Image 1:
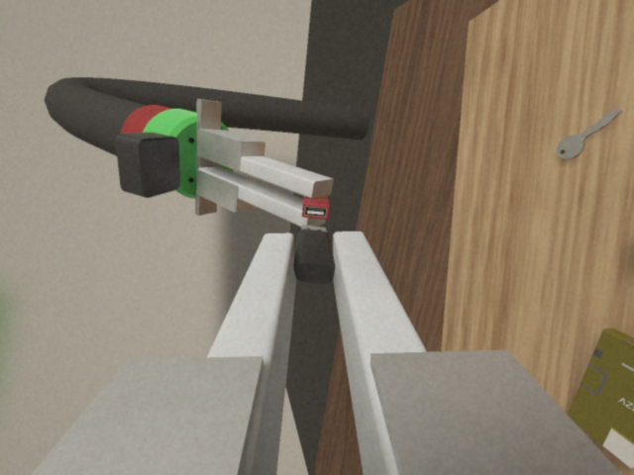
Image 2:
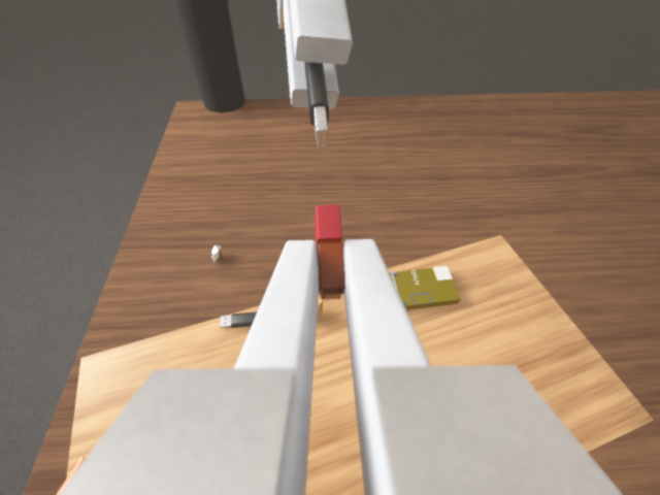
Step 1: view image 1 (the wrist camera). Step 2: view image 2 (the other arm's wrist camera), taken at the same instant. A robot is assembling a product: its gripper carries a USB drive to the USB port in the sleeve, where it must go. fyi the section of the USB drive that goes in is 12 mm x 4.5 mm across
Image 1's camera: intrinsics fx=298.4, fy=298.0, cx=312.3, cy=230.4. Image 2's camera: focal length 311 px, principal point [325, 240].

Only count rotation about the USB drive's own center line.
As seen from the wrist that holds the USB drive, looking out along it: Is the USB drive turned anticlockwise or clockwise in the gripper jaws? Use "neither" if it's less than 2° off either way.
Clockwise

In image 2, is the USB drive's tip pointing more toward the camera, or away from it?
Toward

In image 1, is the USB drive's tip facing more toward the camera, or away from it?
Away
